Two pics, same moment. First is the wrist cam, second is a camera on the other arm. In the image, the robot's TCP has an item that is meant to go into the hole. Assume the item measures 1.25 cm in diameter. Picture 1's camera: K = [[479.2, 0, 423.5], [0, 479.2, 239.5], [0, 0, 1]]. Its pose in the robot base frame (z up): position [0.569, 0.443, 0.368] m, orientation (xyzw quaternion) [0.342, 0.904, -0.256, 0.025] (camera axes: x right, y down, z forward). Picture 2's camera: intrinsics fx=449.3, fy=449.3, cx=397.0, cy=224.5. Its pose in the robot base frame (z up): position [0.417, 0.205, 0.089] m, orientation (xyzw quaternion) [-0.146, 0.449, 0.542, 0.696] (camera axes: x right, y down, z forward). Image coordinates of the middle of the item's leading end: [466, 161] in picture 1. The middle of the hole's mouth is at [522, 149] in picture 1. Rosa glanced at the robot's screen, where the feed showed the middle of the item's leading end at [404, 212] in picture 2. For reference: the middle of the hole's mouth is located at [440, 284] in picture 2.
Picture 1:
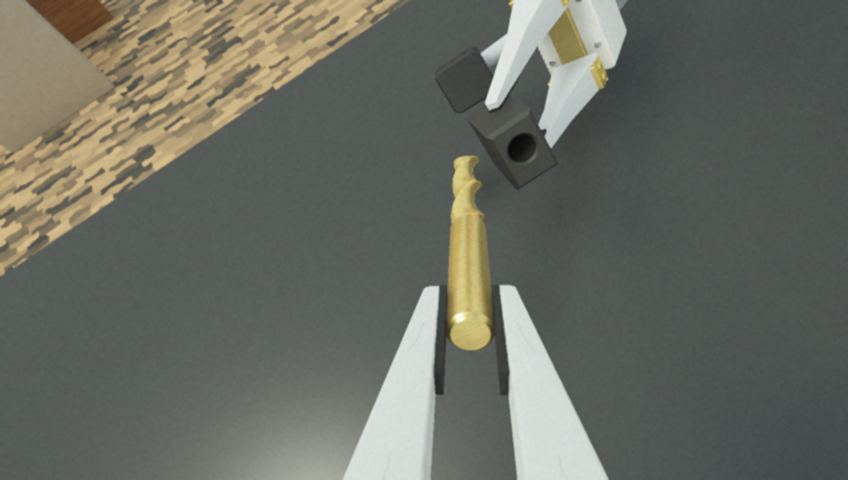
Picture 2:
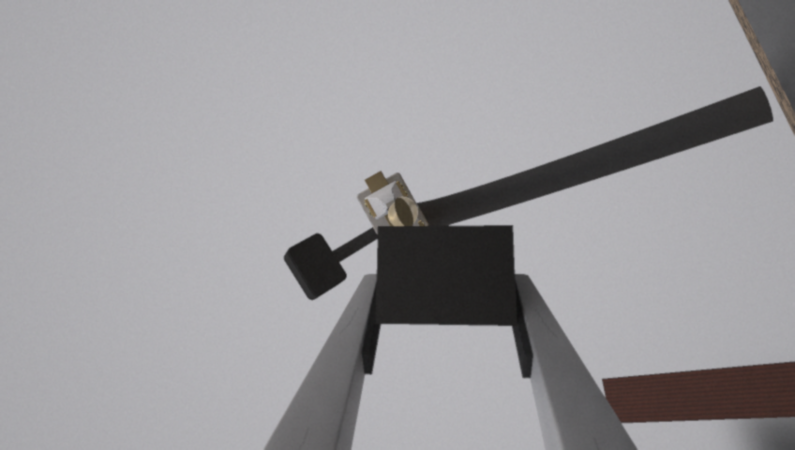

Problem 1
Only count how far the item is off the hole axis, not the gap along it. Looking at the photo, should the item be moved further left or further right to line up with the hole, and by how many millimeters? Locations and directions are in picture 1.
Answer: Further right, 29.6 mm
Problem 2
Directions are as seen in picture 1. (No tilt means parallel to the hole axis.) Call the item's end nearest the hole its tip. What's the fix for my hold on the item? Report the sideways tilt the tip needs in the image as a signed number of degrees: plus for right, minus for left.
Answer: -13°
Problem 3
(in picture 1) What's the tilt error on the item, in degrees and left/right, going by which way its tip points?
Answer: 13° right
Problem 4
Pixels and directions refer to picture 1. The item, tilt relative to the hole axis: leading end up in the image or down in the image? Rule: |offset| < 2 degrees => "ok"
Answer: ok
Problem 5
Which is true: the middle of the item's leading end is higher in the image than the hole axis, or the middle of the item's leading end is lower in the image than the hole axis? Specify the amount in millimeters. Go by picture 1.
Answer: 3.3 mm lower
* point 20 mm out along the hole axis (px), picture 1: [537, 162]
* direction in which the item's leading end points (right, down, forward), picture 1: [0.07, -0.48, 0.87]
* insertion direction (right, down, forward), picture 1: [-0.16, -0.47, 0.87]
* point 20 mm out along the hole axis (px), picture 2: [441, 288]
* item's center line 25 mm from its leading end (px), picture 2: [402, 214]
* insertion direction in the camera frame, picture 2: [-0.11, -0.19, -0.97]
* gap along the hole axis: 3.9 mm
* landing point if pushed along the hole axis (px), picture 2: [403, 210]
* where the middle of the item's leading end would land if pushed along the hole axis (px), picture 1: [464, 158]
